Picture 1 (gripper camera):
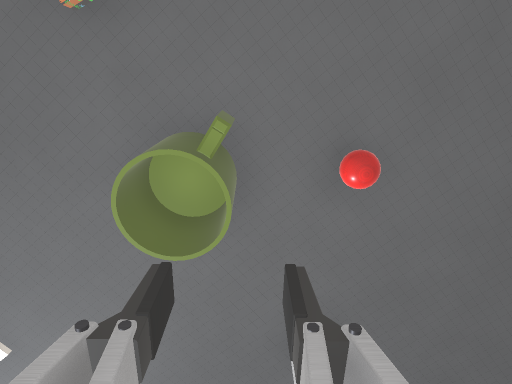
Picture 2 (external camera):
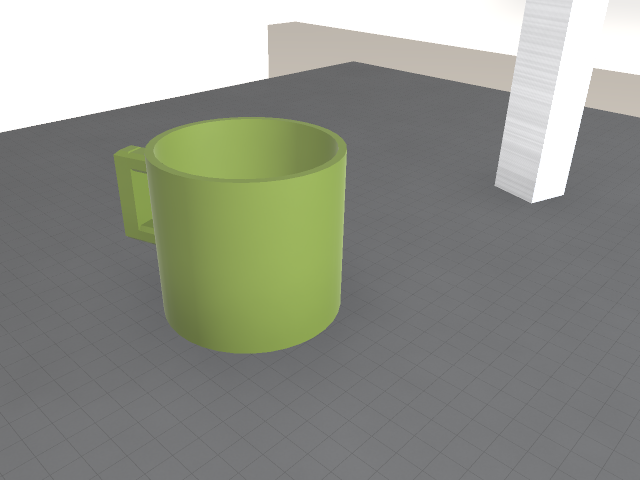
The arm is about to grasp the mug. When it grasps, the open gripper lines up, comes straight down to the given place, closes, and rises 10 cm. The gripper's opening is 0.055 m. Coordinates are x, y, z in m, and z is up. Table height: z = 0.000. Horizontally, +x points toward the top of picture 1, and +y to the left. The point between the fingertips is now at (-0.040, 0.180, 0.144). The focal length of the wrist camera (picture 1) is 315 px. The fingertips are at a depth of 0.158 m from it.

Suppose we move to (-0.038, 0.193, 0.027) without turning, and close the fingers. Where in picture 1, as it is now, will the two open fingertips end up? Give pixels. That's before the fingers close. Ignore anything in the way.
(190, 198) and (255, 199)

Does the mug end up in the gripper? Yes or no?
Yes

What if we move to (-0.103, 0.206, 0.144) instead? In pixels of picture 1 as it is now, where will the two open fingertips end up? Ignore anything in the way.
(136, 378) and (233, 379)

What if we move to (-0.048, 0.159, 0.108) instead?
(223, 258) and (312, 260)

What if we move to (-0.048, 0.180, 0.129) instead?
(181, 278) and (280, 280)

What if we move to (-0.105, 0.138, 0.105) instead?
(256, 329) and (335, 329)

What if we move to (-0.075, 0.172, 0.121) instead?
(201, 308) and (292, 309)

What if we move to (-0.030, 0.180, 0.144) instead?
(171, 266) and (284, 267)

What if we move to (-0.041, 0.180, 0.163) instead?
(163, 311) and (287, 313)
